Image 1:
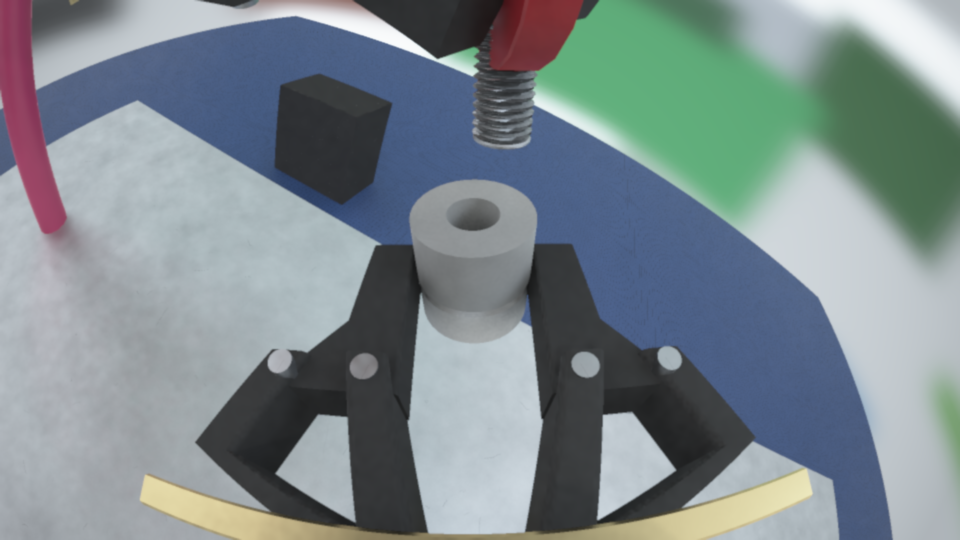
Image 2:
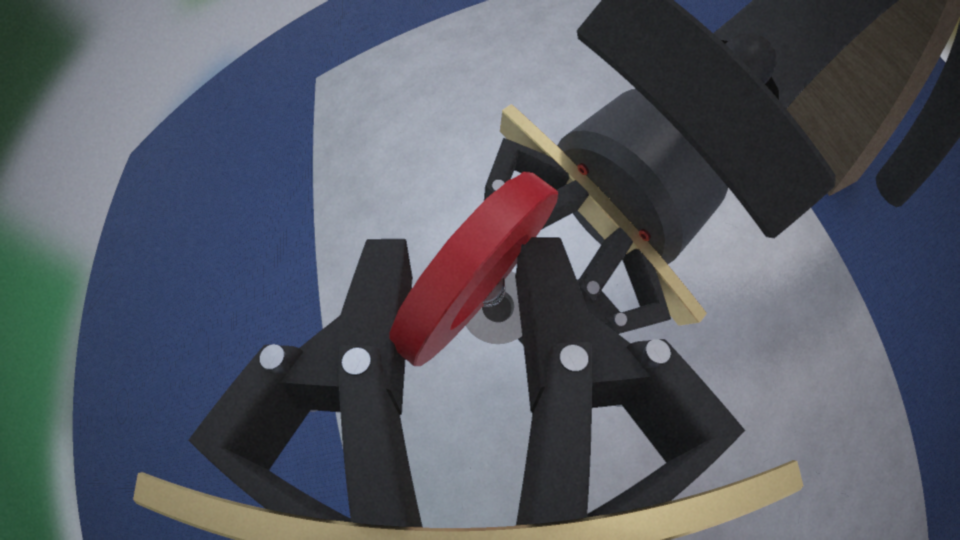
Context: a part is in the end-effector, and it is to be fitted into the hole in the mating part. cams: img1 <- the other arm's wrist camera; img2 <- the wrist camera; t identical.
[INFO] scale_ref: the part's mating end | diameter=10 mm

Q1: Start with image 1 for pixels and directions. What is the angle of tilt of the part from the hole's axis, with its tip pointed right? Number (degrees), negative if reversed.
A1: -2

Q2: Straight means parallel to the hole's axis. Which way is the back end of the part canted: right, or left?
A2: It's canted right.

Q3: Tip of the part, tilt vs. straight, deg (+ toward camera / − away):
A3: 3°

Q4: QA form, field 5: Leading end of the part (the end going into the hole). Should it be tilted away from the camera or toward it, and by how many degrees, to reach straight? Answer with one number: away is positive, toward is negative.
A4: 3°
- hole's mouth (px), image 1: (473, 213)
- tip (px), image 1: (501, 138)
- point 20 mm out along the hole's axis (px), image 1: (471, 115)
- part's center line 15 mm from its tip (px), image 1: (506, 50)
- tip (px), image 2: (487, 289)
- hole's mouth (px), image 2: (498, 306)
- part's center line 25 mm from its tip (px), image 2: (481, 278)
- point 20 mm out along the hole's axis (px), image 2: (500, 301)
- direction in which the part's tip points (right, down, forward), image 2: [0.08, 0.15, 0.99]
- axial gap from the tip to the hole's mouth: 15.7 mm
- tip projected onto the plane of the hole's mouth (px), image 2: (487, 295)
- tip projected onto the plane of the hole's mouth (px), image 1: (498, 212)

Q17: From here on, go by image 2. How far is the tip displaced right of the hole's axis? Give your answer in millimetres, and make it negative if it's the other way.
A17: -3.3

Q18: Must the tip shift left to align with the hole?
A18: no
